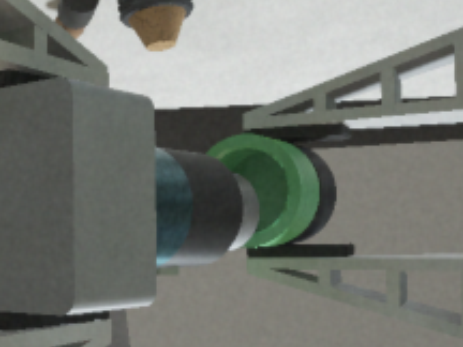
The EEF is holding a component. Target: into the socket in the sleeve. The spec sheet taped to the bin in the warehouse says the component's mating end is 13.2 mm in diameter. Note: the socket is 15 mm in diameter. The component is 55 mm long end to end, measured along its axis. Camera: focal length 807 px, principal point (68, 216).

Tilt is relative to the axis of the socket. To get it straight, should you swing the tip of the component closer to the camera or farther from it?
farther
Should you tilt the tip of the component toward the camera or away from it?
away
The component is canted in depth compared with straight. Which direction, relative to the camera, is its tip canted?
Toward the camera
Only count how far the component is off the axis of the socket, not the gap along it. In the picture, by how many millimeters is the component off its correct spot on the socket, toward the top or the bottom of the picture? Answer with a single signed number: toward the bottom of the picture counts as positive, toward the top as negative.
+4 mm
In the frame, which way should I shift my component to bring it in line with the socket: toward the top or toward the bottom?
top
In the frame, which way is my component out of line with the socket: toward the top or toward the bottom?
bottom
